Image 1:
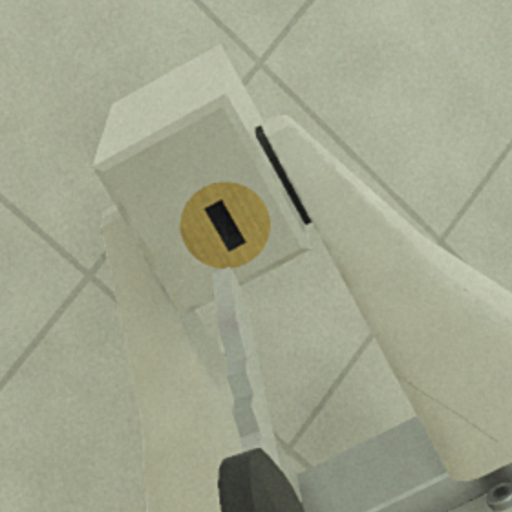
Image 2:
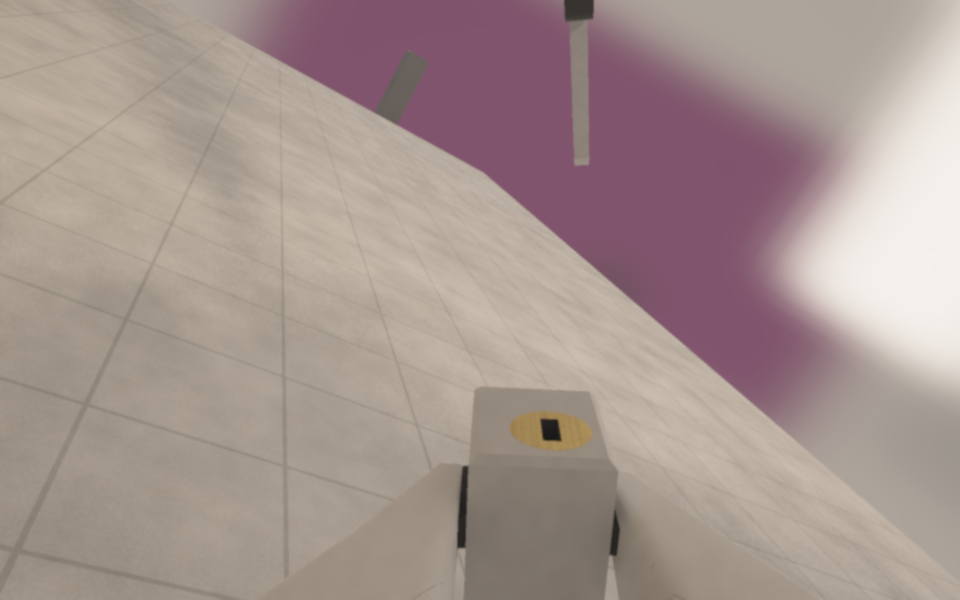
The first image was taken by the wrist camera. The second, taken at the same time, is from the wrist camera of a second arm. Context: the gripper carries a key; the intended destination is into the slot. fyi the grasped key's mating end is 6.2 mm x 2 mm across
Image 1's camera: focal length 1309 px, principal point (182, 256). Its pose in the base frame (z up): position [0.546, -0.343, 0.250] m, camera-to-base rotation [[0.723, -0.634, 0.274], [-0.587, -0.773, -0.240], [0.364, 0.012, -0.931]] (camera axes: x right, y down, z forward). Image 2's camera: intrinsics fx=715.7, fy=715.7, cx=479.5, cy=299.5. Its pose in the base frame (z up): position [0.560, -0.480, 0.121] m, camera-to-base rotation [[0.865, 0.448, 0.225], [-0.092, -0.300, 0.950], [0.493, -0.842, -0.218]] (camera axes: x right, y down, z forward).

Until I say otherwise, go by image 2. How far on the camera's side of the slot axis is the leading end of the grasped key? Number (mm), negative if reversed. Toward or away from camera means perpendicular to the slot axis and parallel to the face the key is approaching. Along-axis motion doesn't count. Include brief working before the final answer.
Image 2: tip at (581, 160), slot at (550, 429)
Image 1: tip at (223, 274), slot at (225, 225)
Let g be the gap along the axis, d the offset away from image 2's camera, and s the offset to the right in image 2
s ≈ 1.4 mm
In image 2 it looks 37.4 mm out along the axis: 0.89 g + 0.46 d = 37.4
In image 1 it looks 5.2 mm out along the axis: 0.28 g - 0.91 d - 0.3 s = 5.2
Solving: g = 39.0 mm, d = 5.8 mm
Final answer: -5.8

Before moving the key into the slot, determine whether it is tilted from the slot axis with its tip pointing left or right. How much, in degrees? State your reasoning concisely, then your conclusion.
Tip at (581, 160)
20 mm back along its center line: (578, 29)
If it were straight, that would be at (593, 6)
The difference has a component of 13.4 px left
At about 8.06 px/mm, that's 13.4 / 8.06 = 1.7 mm
Its back end leans asin(1.7 / 20) = 5° that way, so its tip points right
Final answer: 5° right

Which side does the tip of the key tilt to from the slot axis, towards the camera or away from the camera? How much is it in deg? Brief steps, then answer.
If it were straight, the key would be seen about 84° from end-on
It's seen about 50° from end-on
Its back end leans 84 - 50 = 34° towards the camera, so its tip points away from the camera
Final answer: 34° away

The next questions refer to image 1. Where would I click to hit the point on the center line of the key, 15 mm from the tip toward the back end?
(247, 394)

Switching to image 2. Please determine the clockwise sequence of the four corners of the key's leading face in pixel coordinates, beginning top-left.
(574, 156), (588, 155), (588, 164), (574, 165)

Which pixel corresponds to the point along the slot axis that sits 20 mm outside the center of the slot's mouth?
(560, 301)

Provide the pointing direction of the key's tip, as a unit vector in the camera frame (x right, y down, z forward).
[0.13, 0.63, 0.77]

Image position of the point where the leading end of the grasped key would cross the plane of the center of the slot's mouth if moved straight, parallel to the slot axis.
(561, 413)

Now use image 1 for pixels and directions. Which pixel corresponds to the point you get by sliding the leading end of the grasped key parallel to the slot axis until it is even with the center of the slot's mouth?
(218, 182)
